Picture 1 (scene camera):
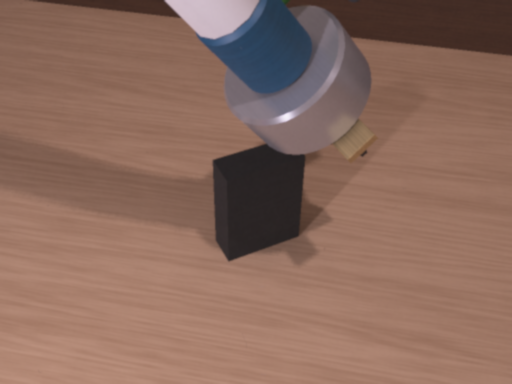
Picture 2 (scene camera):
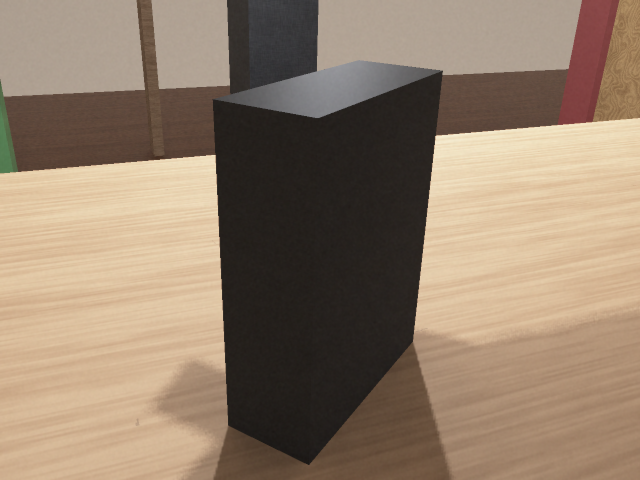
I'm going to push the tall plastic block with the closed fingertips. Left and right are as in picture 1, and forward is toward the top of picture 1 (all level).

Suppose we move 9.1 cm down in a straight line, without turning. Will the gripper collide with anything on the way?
Yes
